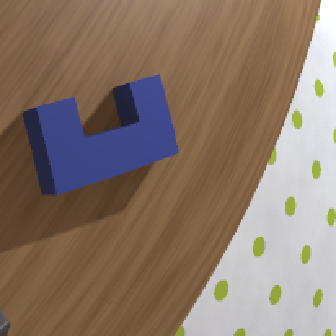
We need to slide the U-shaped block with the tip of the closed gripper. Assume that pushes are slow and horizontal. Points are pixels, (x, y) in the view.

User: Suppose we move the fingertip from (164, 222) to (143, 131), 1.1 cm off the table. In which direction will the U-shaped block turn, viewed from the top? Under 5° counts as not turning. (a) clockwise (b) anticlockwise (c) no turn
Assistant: b
